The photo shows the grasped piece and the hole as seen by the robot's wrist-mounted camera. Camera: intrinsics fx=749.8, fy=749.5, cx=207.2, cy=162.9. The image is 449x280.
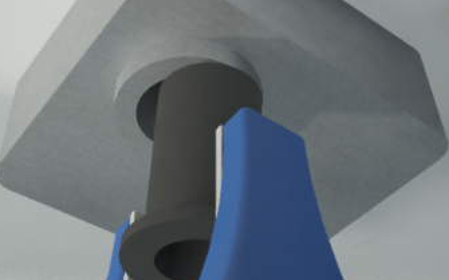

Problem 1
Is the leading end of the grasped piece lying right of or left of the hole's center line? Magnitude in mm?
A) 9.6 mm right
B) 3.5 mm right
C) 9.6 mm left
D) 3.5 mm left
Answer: B

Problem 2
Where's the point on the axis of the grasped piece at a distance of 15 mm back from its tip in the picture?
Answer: (206, 175)

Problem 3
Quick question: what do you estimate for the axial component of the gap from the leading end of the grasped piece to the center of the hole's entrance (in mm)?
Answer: 1.1

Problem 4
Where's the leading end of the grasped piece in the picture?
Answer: (210, 99)

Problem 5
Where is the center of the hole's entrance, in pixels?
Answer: (188, 115)

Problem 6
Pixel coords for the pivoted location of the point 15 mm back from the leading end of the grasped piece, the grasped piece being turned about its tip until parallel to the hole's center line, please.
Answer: (211, 168)

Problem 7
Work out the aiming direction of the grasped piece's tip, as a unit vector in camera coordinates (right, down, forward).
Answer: [0.05, -0.80, 0.60]

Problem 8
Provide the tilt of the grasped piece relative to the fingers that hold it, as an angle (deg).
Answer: 7

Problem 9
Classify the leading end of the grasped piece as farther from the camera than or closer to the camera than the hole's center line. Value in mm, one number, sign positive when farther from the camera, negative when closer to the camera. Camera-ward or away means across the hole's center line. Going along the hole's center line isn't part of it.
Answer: -4.6

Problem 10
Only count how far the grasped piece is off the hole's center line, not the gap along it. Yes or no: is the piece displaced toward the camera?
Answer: Yes

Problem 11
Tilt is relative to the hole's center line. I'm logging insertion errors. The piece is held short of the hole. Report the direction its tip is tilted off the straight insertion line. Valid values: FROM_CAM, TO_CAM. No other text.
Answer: TO_CAM

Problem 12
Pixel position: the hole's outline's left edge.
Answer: (136, 115)

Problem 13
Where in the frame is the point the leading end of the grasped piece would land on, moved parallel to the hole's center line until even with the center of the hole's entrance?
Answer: (210, 94)

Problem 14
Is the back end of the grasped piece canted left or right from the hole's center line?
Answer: left

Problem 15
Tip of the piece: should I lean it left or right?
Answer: Left.
